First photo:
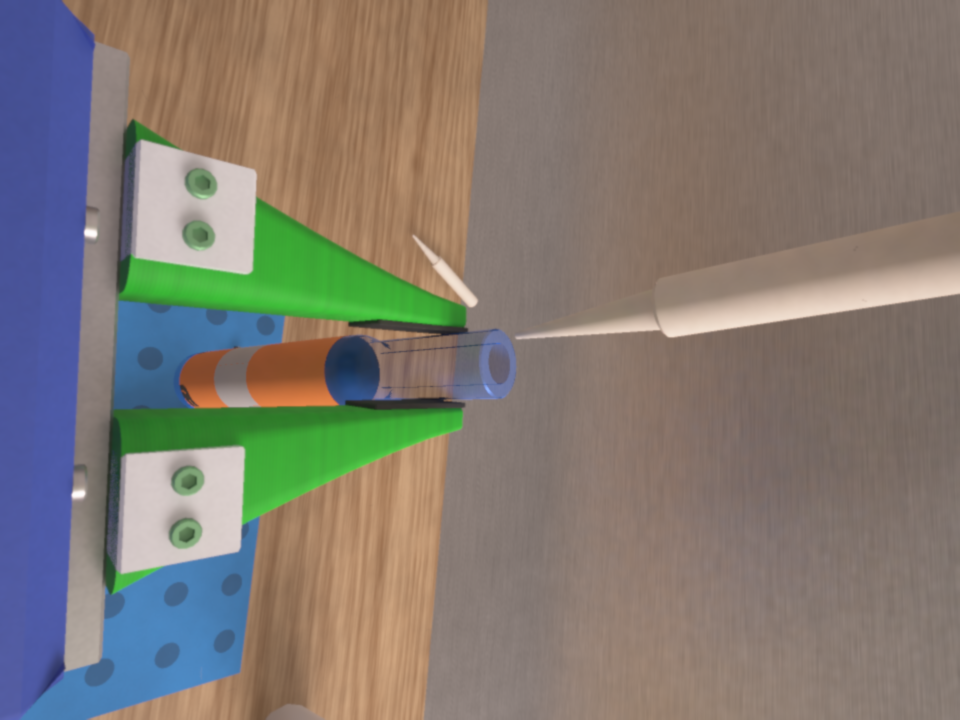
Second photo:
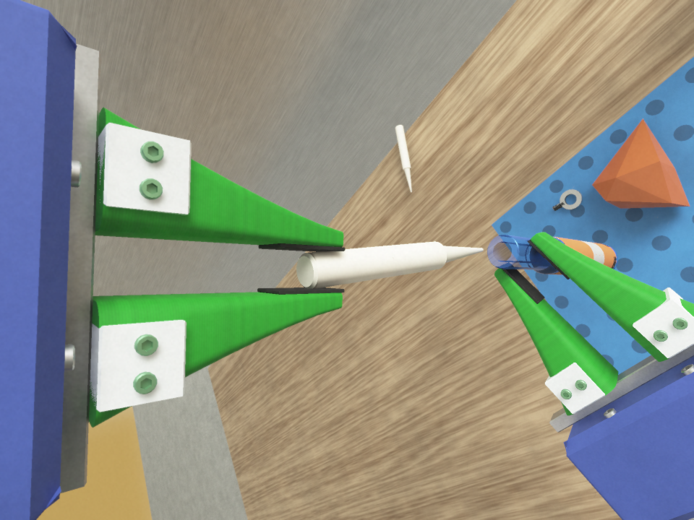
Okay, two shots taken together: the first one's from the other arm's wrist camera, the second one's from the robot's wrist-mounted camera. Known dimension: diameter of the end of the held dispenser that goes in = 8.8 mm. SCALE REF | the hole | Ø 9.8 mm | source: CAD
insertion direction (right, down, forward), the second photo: [0.78, 0.03, 0.62]
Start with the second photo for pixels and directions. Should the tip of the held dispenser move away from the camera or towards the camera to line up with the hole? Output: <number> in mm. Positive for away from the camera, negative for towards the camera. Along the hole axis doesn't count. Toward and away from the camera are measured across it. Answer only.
-10.9
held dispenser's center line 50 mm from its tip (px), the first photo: (731, 295)
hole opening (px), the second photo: (502, 251)
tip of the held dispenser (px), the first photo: (516, 335)
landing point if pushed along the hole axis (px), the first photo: (516, 335)
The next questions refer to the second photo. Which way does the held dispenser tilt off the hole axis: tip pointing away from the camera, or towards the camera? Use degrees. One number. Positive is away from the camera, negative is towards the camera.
1.5
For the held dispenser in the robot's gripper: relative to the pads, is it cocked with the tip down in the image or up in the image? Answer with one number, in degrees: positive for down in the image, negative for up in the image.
-6.5
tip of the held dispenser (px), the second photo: (481, 249)
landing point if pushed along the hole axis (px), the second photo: (482, 249)
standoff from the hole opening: 0.3 mm
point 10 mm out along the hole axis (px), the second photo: (490, 250)
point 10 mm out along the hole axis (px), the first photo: (537, 361)
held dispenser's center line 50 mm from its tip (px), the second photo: (416, 257)
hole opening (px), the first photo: (499, 363)
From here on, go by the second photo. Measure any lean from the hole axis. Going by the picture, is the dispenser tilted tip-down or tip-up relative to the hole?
tip-up
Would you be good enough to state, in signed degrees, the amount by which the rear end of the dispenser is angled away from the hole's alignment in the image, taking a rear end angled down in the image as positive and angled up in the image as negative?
+6.4°
